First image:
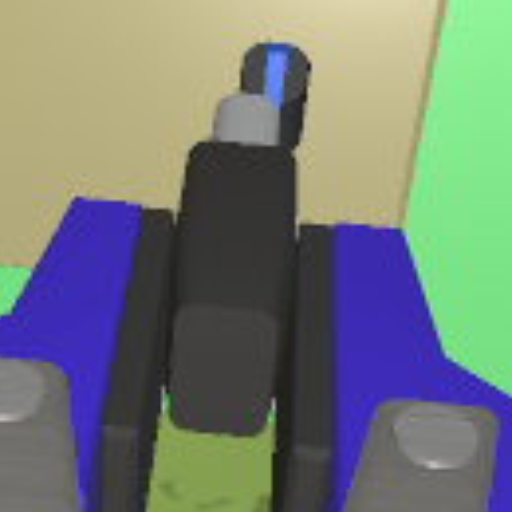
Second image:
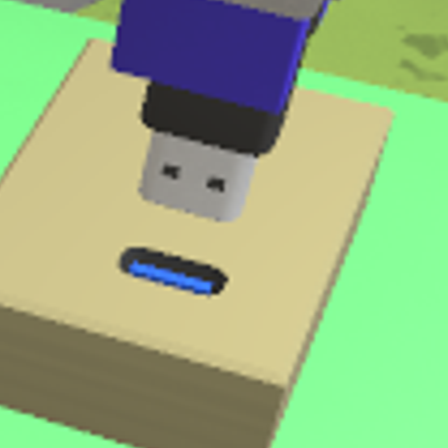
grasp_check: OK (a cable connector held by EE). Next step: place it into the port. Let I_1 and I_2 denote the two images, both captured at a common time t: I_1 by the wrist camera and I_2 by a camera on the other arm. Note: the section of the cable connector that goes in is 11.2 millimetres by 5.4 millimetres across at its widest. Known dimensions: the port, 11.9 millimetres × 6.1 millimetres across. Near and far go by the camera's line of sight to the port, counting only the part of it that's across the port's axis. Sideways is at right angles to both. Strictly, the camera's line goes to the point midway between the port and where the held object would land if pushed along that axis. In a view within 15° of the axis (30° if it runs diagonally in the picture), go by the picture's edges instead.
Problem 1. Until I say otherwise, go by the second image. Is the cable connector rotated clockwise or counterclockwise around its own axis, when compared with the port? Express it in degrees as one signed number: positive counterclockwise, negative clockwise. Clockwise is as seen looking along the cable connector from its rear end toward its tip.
0
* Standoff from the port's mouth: 8 mm
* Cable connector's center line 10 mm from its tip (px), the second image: (210, 125)

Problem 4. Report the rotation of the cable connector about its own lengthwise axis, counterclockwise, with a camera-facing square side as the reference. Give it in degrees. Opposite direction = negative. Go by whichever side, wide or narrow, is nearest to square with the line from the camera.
-6
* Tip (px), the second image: (190, 200)
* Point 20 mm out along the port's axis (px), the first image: (257, 229)
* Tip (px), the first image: (243, 149)
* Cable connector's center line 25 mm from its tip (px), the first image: (225, 331)

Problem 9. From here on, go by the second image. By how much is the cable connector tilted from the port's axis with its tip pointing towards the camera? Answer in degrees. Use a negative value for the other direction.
-1

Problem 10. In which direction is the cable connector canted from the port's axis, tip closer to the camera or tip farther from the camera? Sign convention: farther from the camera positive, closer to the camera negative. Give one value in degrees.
1

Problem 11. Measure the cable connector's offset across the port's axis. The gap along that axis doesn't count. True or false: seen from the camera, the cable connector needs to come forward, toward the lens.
True

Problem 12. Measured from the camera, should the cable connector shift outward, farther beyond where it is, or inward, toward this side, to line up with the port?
Inward
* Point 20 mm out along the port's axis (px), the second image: (208, 120)
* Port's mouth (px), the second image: (172, 270)
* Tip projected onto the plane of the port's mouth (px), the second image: (175, 261)
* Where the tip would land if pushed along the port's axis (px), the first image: (250, 100)
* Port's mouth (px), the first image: (272, 101)

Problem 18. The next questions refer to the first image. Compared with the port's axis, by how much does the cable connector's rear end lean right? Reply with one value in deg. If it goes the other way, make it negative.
1

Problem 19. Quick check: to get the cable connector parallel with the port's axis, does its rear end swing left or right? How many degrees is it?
Left, 1°

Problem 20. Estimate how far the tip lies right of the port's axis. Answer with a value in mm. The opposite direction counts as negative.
-2

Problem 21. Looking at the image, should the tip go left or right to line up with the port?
Right
